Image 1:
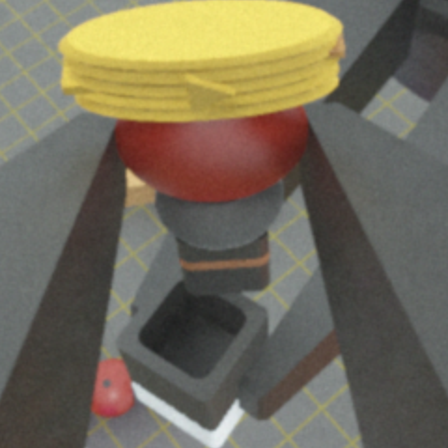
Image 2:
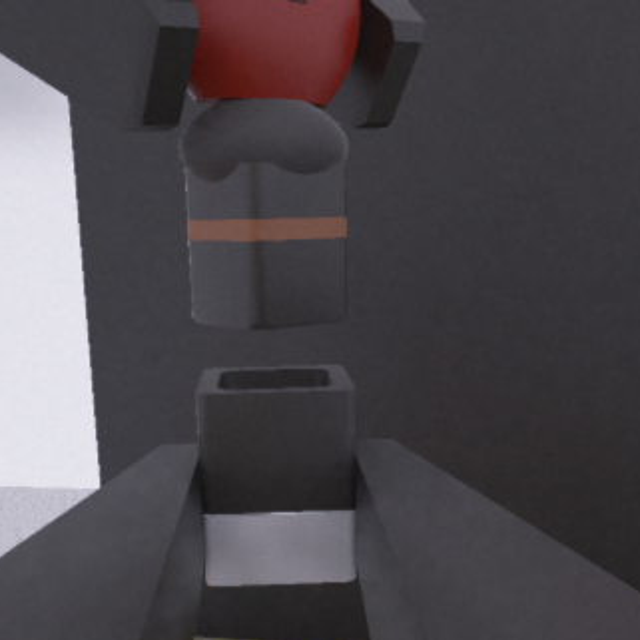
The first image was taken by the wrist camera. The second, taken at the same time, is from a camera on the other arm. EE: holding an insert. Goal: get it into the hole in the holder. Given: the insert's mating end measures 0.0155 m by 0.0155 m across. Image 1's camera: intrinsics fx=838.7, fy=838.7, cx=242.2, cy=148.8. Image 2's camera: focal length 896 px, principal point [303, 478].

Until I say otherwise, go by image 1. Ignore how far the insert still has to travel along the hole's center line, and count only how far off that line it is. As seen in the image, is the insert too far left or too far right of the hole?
Too far right
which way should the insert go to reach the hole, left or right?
left
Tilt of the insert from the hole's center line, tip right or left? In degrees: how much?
0 degrees
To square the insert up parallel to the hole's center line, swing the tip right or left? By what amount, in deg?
0 degrees
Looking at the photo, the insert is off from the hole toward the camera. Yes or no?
No
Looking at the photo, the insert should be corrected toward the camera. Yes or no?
Yes
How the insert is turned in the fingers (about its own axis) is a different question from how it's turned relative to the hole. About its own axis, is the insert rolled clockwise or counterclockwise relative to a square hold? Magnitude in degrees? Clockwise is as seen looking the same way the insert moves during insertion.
0 degrees
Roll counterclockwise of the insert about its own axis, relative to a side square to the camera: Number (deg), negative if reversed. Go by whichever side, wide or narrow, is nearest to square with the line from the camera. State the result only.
-4
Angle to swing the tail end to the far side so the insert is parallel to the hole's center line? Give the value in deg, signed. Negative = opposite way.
0
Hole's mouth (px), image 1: [192, 327]
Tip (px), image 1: [226, 257]
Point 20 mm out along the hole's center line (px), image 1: [181, 277]
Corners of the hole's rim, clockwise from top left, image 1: [182, 274], [251, 315], [202, 384], [132, 339]
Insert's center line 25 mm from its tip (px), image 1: [217, 181]
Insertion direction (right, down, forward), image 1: [0.04, 0.59, 0.80]
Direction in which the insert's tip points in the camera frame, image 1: [0.04, 0.59, 0.80]
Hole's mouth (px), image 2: [274, 378]
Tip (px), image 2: [269, 321]
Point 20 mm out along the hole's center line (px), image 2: [270, 235]
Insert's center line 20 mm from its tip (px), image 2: [264, 157]
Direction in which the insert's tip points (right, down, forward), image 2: [0.02, 0.96, 0.28]
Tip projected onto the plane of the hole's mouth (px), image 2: [271, 393]
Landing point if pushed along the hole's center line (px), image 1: [229, 281]
